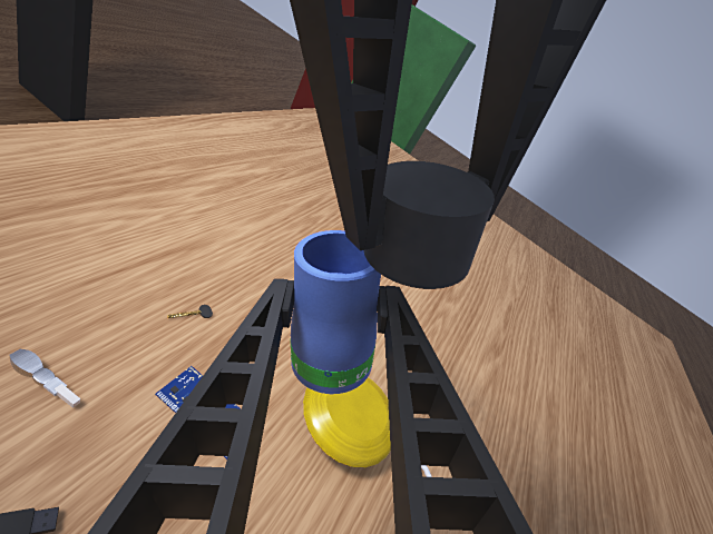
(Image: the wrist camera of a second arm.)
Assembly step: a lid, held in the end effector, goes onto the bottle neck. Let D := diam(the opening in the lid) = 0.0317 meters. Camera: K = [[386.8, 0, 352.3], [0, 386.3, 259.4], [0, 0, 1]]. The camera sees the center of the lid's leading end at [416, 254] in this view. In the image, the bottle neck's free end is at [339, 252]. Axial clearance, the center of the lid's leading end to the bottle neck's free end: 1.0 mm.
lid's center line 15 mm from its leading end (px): [425, 215]
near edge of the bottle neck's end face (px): [331, 277]
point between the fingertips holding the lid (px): [422, 228]
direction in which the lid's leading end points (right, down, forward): [-0.10, 0.79, 0.60]
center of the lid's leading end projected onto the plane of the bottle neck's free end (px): [415, 256]
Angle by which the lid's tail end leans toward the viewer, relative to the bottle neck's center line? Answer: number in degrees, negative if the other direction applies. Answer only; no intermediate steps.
2
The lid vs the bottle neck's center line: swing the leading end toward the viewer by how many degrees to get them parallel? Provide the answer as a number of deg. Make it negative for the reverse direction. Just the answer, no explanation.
2
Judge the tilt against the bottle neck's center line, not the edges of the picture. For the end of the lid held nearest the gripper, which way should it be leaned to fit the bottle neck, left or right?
left
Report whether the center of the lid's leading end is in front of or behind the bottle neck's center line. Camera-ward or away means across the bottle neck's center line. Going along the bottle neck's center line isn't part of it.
behind
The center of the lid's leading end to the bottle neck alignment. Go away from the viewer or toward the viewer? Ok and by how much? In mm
3.3 mm toward
